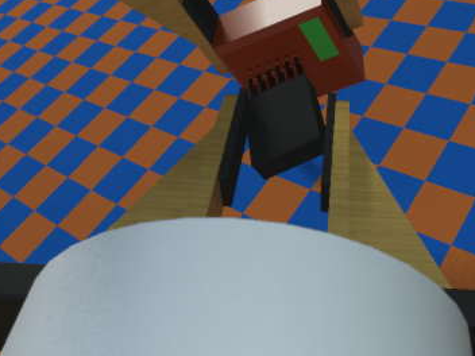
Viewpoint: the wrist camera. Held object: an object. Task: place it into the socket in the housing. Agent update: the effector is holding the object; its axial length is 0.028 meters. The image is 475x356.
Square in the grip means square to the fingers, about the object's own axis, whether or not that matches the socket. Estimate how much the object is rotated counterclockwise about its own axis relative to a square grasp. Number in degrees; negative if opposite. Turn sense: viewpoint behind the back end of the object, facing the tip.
25
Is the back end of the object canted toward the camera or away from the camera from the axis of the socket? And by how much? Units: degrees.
0°
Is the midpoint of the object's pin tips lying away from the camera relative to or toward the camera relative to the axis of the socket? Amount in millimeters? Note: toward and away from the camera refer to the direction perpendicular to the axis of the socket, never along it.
Toward, 0.1 mm
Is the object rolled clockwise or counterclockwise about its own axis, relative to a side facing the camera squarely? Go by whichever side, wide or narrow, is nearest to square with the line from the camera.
Counterclockwise
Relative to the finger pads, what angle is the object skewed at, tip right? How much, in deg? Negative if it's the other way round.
-14
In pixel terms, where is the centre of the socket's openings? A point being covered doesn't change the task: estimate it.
(275, 65)
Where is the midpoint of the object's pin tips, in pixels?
(275, 72)
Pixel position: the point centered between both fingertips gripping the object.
(288, 105)
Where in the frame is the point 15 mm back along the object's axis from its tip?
(283, 115)
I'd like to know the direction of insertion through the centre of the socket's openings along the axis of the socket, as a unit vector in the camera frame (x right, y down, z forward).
[-0.02, -0.67, 0.74]
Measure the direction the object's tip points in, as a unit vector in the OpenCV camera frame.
[-0.20, -0.67, 0.71]
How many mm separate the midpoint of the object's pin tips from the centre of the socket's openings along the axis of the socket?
2.8 mm
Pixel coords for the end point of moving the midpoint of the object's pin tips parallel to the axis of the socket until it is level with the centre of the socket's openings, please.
(275, 65)
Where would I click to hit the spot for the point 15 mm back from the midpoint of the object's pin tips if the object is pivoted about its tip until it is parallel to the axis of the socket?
(271, 115)
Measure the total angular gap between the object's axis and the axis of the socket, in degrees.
10°
